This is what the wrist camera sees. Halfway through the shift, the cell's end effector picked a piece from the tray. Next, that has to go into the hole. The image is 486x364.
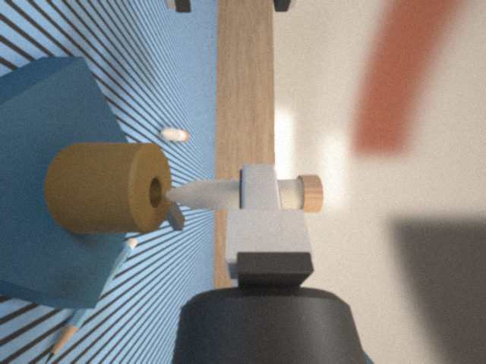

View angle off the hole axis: 66.4°
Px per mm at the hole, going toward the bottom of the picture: 1.5
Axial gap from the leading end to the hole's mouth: 7.2 mm
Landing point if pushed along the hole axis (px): (156, 195)
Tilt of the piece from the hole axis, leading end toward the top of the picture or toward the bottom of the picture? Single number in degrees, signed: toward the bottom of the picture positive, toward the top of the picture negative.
0.5
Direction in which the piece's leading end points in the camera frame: [-1.00, 0.01, 0.03]
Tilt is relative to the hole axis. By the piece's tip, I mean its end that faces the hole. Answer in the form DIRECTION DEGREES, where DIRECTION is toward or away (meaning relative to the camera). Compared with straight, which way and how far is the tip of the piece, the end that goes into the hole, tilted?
away 1.6
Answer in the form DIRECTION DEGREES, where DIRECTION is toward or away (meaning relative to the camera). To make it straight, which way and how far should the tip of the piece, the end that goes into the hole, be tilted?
toward 1.6
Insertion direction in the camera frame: [-1.00, 0.00, 0.00]
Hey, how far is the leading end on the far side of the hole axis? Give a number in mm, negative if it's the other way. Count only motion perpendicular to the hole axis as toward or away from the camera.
-1.0
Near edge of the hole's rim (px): (150, 192)
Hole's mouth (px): (157, 192)
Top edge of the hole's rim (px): (157, 177)
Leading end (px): (167, 195)
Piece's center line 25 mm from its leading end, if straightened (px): (205, 195)
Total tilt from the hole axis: 1.7°
